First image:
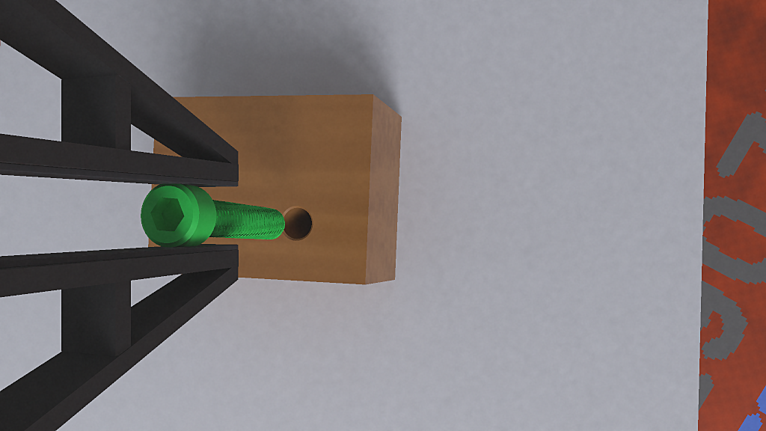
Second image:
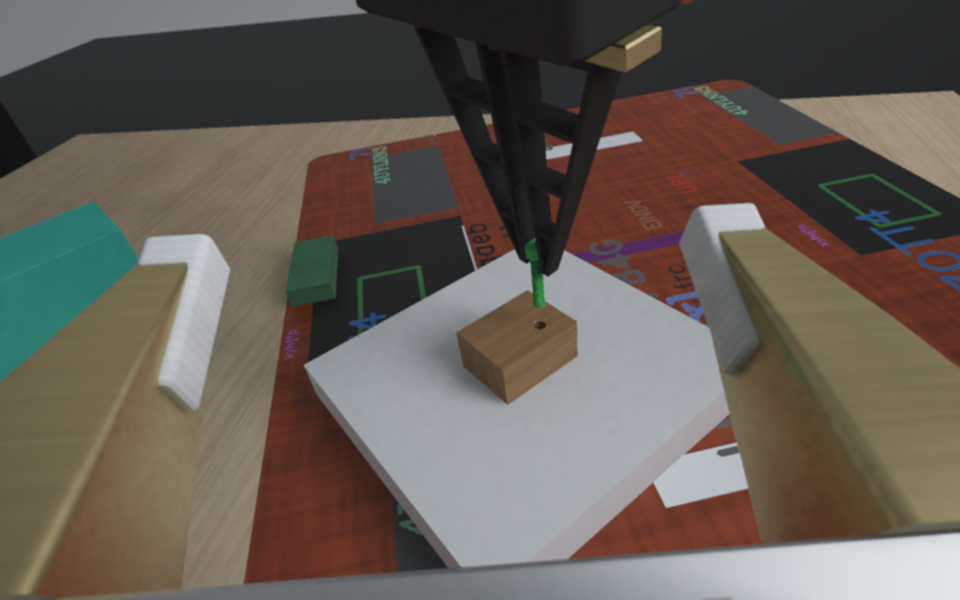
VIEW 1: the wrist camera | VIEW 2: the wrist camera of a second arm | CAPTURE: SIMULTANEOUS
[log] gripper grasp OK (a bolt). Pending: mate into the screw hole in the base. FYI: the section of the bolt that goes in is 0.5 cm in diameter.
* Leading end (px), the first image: [271, 223]
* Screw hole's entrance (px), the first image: [296, 223]
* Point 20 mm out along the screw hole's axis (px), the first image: [245, 218]
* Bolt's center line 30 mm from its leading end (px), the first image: [167, 214]
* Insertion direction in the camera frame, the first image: [0.25, 0.05, 0.97]
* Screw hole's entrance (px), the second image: [539, 324]
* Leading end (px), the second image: [539, 304]
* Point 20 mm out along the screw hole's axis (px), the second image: [536, 288]
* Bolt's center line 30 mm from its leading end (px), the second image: [535, 244]
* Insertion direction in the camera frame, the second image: [0.12, 0.78, 0.62]
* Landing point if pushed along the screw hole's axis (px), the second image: [540, 325]
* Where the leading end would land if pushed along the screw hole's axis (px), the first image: [298, 226]
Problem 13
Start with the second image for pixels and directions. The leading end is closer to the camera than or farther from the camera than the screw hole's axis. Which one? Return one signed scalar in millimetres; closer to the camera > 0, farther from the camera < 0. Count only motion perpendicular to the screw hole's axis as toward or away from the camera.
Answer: 0
